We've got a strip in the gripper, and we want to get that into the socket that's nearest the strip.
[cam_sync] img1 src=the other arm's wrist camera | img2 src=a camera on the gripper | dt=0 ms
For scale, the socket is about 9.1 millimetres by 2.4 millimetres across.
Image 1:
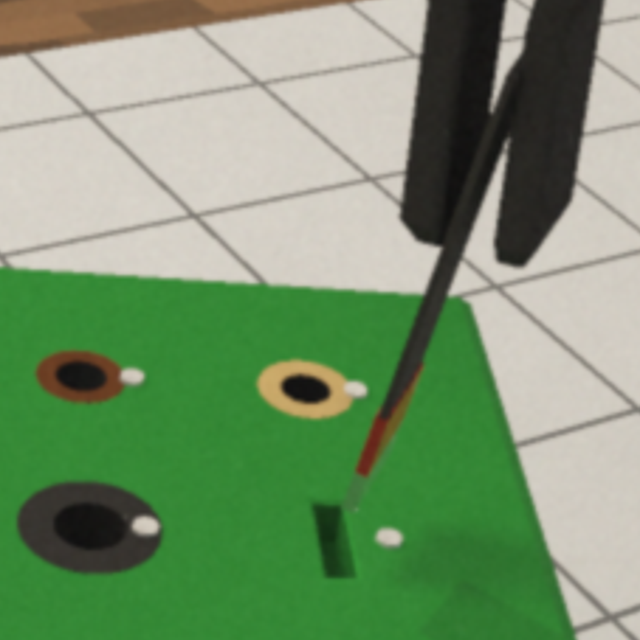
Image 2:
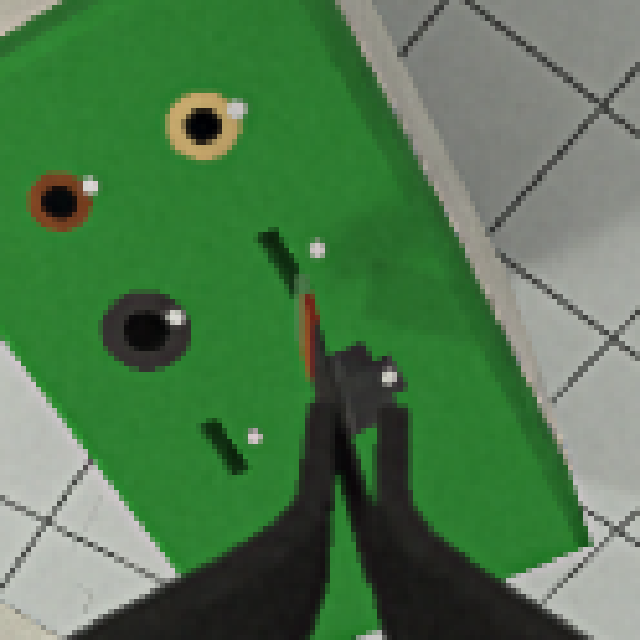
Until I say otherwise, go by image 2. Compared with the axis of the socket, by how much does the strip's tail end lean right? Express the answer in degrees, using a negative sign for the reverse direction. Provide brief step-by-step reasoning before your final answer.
Tip at (300, 302)
30 mm back along its center line: (348, 469)
If it were straight, that would be at (304, 446)
The difference has a component of 43.9 px right
At about 10.41 px/mm, that's 43.9 / 10.41 = 4.2 mm
Its tail end leans asin(4.2 / 30) = 8° that way, so its tip points left
Final answer: 8
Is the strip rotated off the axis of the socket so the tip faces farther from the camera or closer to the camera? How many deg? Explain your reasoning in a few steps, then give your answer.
If it were straight, the strip would be seen about 27° from end-on
It's seen about 34° from end-on
Its tail end leans 34 - 27 = 7° farther from the camera, so its tip points closer to the camera
Final answer: Closer, 7 degrees
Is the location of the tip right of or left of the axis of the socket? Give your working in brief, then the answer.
Tip at (300, 302), socket at (284, 263)
Gap along the axis ≈ 7.4 mm
Pushed straight in, it lands at (300, 274)
Its miss has a component of 15.2 px right
Scale that way ≈ 8.36 px/mm
Offset = 15.2 / 8.36 = 1.8 mm
Final answer: Right
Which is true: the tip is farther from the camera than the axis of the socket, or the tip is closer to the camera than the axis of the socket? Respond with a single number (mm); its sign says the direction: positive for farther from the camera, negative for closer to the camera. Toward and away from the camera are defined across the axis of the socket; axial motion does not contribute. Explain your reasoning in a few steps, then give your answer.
Image 2: tip at (300, 302), socket at (284, 263)
Image 1: tip at (365, 480), socket at (335, 538)
Let g be the gap along the axis, d the offset away from image 2's camera, and s the offset to the right in image 2
s ≈ 1.8 mm
In image 2 it looks 4.5 mm out along the axis: 0.43 g + 0.9 d - 0.01 s = 4.5
In image 1 it looks 4.7 mm out along the axis: 0.79 g - 0.6 d - 0.13 s = 4.7
Solving: g = 7.4 mm, d = 1.5 mm
Final answer: 1.5
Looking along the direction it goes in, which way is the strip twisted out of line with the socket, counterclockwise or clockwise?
It's twisted 28° clockwise out of line.
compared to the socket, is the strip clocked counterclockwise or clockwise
clockwise
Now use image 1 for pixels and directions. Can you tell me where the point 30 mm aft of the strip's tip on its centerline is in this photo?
(477, 186)
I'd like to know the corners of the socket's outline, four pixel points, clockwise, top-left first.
(313, 501), (342, 502), (358, 576), (326, 575)
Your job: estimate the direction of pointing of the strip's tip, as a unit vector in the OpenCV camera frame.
[-0.24, 0.78, 0.58]
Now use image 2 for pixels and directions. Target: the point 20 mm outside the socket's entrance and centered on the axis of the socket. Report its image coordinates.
(284, 343)
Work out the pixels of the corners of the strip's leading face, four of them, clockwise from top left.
(297, 274), (306, 274), (304, 329), (295, 330)
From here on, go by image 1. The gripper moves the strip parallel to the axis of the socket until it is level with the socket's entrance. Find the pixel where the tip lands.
(350, 556)
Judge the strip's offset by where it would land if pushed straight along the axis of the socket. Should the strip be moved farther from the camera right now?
Yes
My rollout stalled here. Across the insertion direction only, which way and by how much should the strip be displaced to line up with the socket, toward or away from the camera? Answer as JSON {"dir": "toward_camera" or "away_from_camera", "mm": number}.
{"dir": "away_from_camera", "mm": 1.9}
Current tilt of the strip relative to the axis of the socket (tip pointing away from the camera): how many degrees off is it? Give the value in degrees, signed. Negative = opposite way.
8
